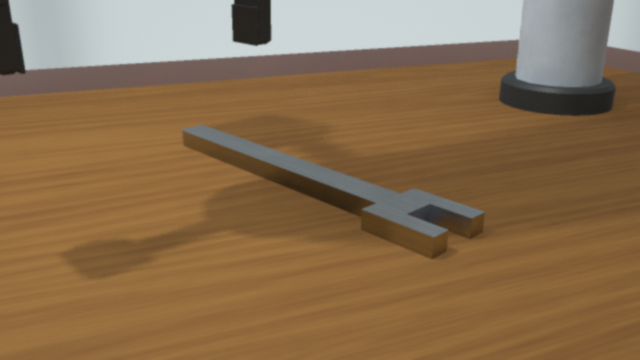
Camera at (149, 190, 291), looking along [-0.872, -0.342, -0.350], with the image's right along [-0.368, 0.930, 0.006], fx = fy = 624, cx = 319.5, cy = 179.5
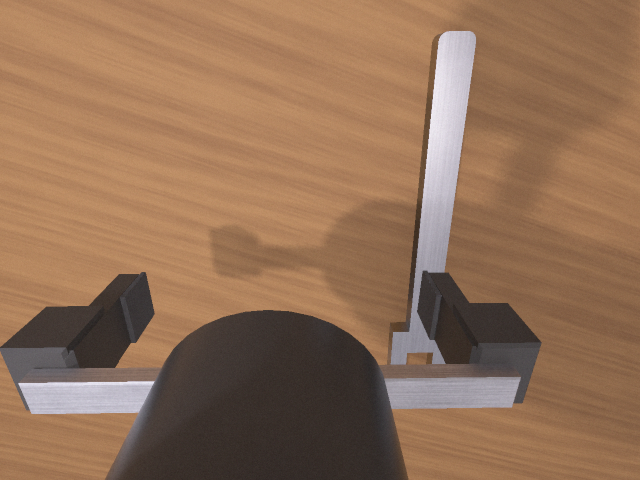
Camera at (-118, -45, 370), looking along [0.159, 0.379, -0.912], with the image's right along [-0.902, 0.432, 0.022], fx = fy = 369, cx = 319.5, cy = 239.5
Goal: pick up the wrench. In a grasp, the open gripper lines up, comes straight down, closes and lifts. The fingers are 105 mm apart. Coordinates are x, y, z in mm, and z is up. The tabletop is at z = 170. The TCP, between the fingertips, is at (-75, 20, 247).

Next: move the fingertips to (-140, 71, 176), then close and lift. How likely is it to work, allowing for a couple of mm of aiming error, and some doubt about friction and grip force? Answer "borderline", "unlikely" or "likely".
likely
